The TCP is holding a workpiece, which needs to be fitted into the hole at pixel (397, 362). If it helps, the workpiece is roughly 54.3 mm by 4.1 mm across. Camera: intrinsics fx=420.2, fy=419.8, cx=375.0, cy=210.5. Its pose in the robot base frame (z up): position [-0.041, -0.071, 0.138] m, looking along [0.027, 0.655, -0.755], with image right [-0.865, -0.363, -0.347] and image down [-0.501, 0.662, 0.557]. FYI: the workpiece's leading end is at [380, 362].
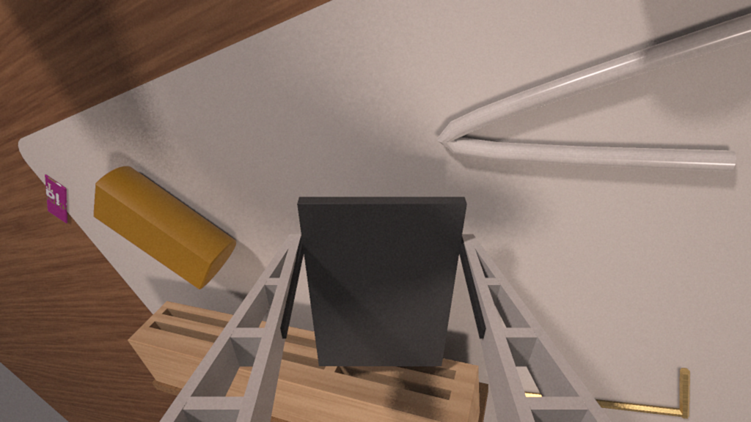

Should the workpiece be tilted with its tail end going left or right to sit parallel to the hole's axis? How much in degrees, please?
8° left
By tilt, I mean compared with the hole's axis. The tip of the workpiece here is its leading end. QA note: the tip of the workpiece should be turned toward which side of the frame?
Right
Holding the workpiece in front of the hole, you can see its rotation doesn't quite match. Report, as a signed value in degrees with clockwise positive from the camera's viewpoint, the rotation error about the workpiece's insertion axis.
-20 degrees
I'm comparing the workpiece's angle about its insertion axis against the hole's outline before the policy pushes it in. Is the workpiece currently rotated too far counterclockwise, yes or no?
Yes.
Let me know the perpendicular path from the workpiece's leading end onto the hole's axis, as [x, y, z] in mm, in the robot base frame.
[-3.3, -2.1, -8.7]
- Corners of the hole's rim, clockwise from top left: [346, 347], [456, 370], [454, 379], [343, 354]
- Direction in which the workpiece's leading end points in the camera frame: [0.00, 0.81, 0.59]
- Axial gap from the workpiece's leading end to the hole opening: 10.2 mm
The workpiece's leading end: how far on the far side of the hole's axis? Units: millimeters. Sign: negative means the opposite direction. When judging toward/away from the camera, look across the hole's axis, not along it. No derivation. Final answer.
-5.7
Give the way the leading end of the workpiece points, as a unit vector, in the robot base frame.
[-0.39, 0.92, 0.01]
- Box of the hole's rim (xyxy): [343, 347, 456, 379]
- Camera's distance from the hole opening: 21.1 cm
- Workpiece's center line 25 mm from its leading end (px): [380, 326]
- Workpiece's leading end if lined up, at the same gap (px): [394, 348]
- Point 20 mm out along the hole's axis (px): [391, 334]
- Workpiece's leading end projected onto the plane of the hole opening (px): [383, 376]
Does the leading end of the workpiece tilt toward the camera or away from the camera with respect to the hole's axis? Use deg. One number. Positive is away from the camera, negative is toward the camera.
4
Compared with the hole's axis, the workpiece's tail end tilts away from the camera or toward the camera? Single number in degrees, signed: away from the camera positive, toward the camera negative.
-4
